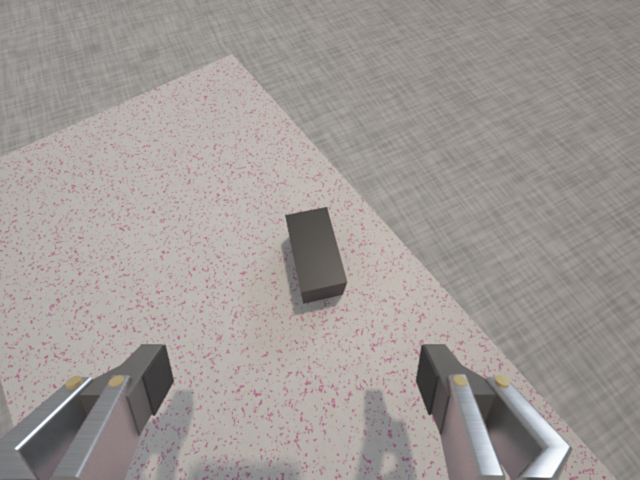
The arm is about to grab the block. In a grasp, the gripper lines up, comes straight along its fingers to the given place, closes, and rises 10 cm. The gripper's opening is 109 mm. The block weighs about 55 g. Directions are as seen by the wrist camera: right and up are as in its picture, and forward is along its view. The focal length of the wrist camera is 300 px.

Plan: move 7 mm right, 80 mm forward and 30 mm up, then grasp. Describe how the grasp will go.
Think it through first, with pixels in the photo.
Open fingertips: (237, 273) and (391, 274)
Their height above the table: 17 mm
Way in: clear.
The fingers overlap it by 26 mm from their tips.
Width at the pads: 33 mm
Once gripped, the pads press on it head-on.
Weight: about 55 g
Center of mass: (314, 256)
The pads can hold that.
Answer: It's held firmly, and lifts cleanly.
